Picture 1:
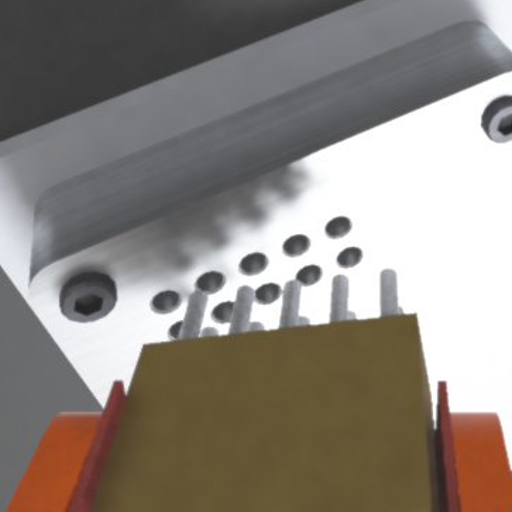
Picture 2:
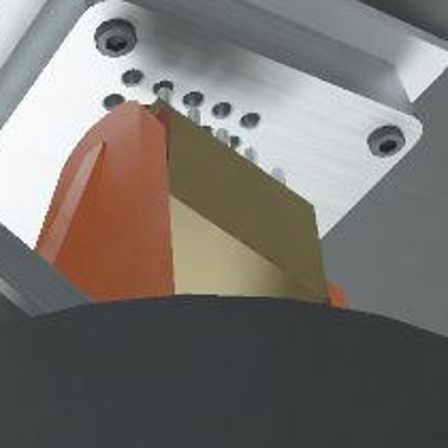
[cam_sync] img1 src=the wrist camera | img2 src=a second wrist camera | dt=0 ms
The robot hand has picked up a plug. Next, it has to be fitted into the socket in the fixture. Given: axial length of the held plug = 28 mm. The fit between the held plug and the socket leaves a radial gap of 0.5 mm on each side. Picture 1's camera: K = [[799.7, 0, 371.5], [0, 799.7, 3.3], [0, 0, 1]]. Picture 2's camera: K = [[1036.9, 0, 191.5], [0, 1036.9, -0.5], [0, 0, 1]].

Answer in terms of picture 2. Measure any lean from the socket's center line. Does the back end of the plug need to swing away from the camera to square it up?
Yes
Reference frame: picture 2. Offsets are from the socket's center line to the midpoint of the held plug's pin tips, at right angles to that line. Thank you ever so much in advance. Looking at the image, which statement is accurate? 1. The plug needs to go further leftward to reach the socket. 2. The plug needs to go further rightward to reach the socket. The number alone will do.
1
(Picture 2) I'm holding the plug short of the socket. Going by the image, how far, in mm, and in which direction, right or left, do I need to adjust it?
3 mm, left
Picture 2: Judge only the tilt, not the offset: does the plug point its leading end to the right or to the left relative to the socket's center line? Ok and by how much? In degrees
Right, 7 degrees
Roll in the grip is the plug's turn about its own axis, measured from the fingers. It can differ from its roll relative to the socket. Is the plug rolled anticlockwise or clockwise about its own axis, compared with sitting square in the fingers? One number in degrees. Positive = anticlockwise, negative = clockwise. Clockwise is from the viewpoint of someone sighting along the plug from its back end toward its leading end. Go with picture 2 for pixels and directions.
9
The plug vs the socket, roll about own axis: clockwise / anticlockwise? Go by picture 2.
Clockwise
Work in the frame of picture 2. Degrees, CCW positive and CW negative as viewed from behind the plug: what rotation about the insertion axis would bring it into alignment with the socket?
6°
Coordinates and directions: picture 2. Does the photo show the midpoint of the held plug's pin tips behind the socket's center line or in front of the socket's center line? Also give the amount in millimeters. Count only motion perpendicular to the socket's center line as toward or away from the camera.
Behind, 2 mm
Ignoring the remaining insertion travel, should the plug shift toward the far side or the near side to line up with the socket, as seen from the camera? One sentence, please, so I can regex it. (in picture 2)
It should shift toward the near side.
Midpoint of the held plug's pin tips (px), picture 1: [297, 304]
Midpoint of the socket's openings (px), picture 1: [260, 279]
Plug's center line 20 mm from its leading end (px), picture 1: [277, 482]
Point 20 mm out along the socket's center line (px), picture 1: [302, 437]
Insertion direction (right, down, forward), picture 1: [-0.31, -0.43, 0.85]
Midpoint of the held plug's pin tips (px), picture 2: [210, 146]
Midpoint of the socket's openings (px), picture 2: [183, 112]
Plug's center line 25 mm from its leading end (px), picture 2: [212, 258]
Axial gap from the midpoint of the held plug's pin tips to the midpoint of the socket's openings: 6 mm
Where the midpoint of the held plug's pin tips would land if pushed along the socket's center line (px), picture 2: [203, 116]
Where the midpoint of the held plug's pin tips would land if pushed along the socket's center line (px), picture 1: [285, 265]
